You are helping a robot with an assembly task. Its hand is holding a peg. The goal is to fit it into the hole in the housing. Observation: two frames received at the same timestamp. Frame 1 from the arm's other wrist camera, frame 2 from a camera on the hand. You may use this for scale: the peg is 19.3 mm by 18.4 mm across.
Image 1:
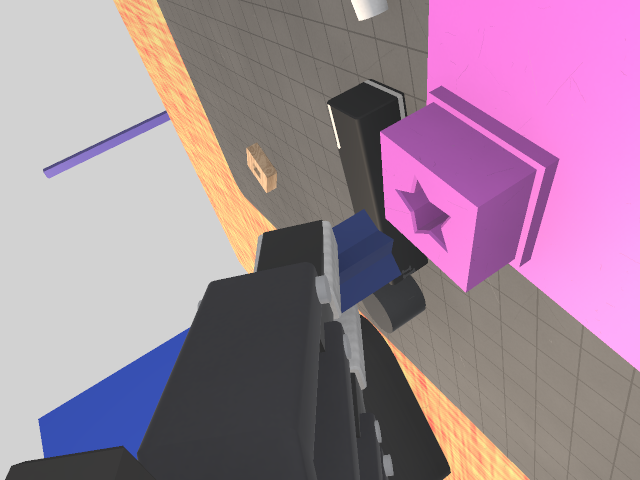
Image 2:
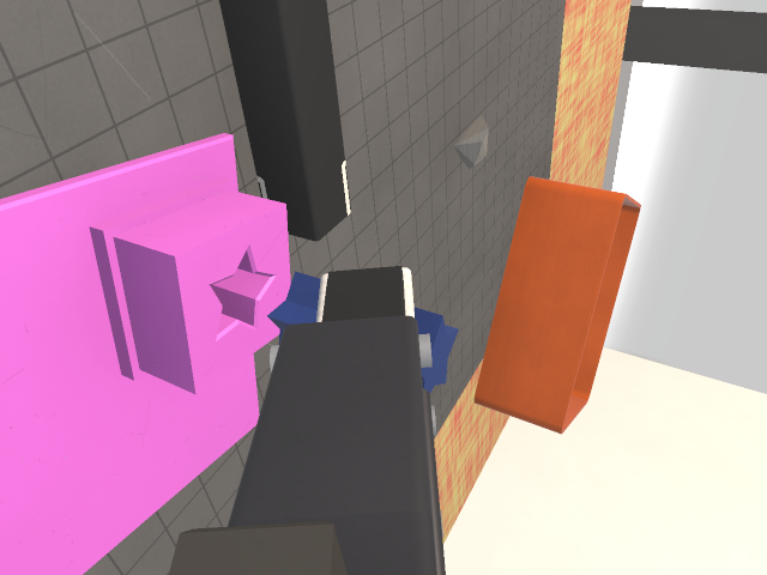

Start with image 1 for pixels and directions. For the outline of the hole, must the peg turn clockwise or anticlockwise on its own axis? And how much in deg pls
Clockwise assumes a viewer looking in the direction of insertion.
clockwise, 13°

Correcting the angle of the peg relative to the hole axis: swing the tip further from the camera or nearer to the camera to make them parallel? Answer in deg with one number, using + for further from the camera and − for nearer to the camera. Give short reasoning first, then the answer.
If it were straight, the peg would be seen about 70° from end-on
It's seen about 70° from end-on
Its tail end leans 70 - 70 = 0°
Answer: 0

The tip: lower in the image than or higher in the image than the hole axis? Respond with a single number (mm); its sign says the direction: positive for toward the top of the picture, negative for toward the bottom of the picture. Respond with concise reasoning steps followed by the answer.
Tip at [378, 242], hole at [423, 213]
Gap along the axis ≈ 15.3 mm
Pushed straight in, it lands at [424, 214]
Its miss has a component of 0.6 px toward the bottom of the picture
Scale that way ≈ 3.74 px/mm
Offset = 0.6 / 3.74 = 0.2 mm
Answer: -0.2

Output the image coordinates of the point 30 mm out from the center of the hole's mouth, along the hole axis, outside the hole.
[331, 271]

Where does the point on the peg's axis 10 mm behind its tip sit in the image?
[347, 262]

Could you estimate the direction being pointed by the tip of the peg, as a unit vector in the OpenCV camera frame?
[0.83, -0.50, 0.26]

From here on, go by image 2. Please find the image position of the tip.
[294, 313]

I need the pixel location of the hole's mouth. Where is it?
[242, 295]

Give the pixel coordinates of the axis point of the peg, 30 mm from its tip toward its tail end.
[414, 353]

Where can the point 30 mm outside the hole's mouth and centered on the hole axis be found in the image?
[350, 331]

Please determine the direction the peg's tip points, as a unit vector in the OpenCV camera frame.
[-0.86, -0.25, 0.44]

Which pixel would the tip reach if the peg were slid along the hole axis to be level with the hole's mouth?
[242, 295]
